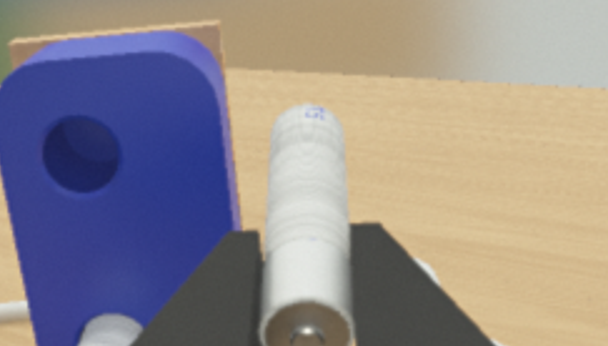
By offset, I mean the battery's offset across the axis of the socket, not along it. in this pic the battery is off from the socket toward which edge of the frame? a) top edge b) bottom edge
a
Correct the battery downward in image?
Yes
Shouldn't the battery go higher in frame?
No
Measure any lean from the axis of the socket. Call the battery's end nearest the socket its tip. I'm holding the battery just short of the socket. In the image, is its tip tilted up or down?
Up
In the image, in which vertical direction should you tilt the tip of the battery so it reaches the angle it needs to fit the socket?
Down
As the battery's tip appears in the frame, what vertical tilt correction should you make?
Tip tilted down
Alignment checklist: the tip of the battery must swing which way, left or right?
left
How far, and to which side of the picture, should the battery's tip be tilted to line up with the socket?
3° to the left
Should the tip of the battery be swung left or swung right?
It should be swung left.
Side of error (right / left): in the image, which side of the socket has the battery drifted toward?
Right
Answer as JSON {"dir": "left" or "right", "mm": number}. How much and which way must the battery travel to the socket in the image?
{"dir": "left", "mm": 33.3}
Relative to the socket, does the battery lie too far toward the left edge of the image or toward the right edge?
It lies too far toward the right edge.
